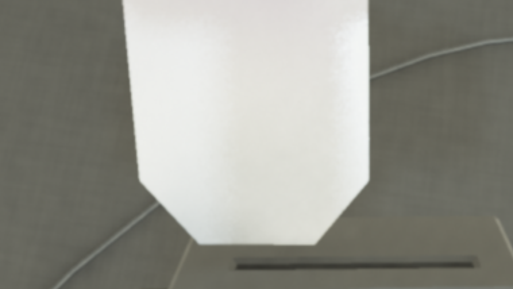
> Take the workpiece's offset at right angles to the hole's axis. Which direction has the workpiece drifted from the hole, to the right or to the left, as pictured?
It has drifted to the left.
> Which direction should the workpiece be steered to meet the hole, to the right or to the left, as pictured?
It should be steered to the right.
